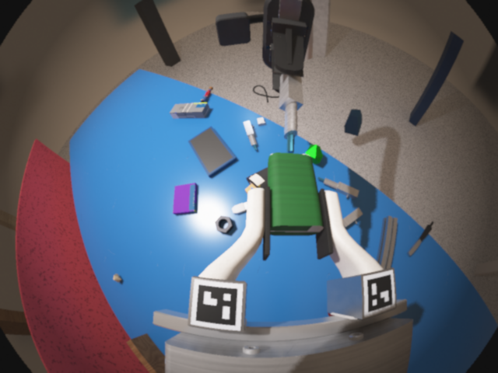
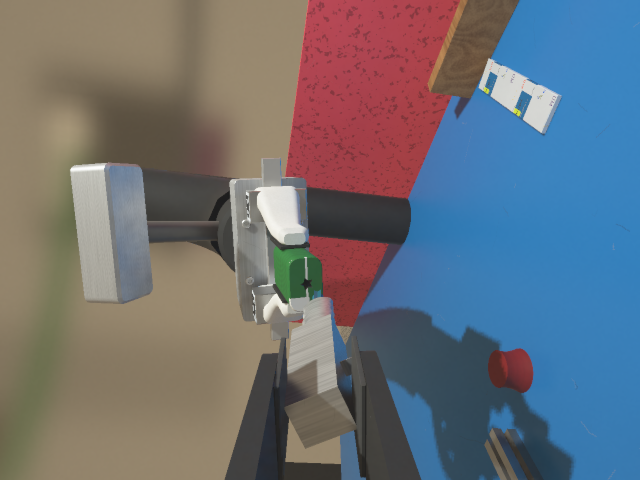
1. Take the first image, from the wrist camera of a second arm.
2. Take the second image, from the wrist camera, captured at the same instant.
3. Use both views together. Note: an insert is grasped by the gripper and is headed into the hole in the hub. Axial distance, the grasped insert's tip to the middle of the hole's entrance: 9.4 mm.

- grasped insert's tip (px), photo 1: (290, 152)
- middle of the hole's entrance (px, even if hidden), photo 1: (288, 162)
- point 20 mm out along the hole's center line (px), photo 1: (285, 137)
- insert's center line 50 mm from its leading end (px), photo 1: (290, 93)
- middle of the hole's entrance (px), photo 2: (306, 284)
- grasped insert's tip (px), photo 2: (317, 294)
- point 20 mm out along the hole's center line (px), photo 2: (319, 297)
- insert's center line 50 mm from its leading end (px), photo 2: (319, 359)
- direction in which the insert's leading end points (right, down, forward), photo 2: [-0.01, -0.25, 0.97]
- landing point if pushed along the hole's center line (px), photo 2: (312, 288)
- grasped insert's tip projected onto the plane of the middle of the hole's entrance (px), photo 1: (291, 164)

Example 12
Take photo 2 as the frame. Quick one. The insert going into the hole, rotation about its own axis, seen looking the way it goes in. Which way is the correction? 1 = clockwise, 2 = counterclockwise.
1

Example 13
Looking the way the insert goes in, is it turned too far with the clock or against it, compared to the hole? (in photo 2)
Against it

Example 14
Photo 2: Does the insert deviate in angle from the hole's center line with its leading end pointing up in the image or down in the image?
up

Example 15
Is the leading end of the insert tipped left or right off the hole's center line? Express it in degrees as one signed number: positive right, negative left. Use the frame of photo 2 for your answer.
+14

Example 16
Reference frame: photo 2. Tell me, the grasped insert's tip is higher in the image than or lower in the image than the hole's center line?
lower

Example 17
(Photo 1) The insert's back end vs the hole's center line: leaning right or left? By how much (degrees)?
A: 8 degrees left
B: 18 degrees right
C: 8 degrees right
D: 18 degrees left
C

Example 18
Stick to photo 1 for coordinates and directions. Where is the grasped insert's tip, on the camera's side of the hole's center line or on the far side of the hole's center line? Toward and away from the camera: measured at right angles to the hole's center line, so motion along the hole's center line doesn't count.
far side

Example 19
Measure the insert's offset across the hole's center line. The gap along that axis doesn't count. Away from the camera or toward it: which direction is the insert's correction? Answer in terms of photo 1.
Toward the camera.
